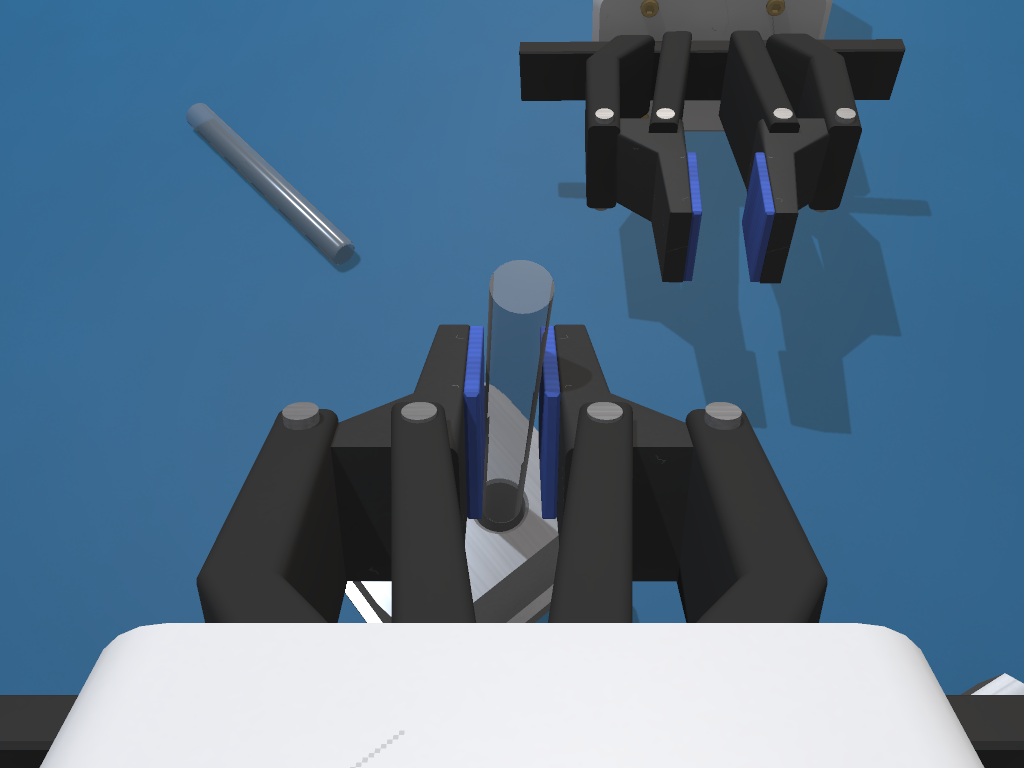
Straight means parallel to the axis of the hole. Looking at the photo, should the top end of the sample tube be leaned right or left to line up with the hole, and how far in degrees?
Left, 3°
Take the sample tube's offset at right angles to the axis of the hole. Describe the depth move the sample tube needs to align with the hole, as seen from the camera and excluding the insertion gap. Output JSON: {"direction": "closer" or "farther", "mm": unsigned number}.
{"direction": "farther", "mm": 1}
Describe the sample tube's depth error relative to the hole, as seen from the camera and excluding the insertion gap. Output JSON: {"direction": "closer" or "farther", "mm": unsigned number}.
{"direction": "closer", "mm": 1}
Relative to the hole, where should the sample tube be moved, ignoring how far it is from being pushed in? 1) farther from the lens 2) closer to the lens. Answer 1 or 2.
1
